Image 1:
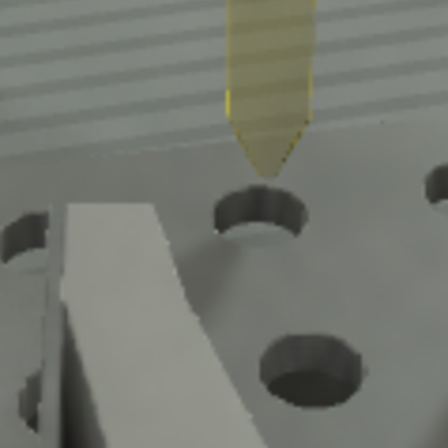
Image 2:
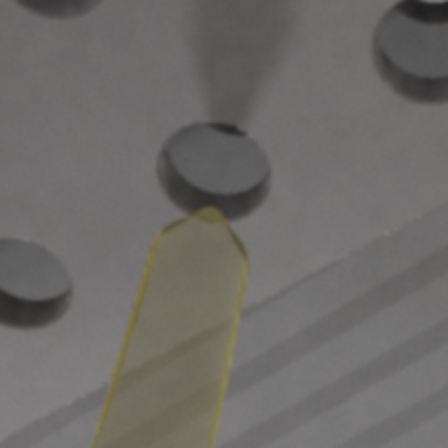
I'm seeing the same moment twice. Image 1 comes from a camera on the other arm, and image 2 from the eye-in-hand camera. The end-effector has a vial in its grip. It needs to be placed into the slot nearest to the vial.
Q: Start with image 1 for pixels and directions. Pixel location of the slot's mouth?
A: (259, 215)
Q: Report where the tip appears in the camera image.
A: (267, 172)
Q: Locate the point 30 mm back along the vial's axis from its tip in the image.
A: (271, 16)
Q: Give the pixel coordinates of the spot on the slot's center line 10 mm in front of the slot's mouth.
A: (260, 167)
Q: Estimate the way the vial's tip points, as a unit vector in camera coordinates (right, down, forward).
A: [0.05, 0.80, 0.59]
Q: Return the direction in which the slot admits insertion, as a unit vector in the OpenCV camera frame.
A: [0.05, 0.80, 0.59]
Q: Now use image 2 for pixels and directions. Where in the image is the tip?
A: (210, 217)
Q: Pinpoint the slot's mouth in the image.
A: (214, 172)
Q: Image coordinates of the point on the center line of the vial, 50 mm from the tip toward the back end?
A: (155, 437)
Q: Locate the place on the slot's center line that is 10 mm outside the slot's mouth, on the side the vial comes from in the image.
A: (205, 208)
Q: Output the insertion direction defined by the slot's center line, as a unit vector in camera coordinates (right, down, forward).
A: [0.01, -0.61, 0.79]
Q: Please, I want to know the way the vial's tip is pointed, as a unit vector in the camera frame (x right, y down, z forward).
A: [0.01, -0.61, 0.79]
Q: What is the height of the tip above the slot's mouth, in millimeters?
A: 6.3 mm
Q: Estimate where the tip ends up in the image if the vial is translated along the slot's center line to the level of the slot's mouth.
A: (215, 195)
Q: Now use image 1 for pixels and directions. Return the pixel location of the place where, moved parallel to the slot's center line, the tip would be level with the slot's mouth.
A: (266, 202)
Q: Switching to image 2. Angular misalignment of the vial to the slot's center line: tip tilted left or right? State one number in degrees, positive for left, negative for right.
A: 0
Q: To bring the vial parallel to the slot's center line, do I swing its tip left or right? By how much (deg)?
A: 0°
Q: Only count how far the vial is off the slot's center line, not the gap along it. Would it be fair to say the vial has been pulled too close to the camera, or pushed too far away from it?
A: pushed
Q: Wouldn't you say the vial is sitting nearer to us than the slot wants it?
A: No
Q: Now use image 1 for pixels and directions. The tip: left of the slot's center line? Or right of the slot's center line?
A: Right
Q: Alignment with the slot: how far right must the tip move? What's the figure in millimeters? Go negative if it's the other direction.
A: -1.2
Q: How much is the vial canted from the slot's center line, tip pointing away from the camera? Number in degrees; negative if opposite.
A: 0
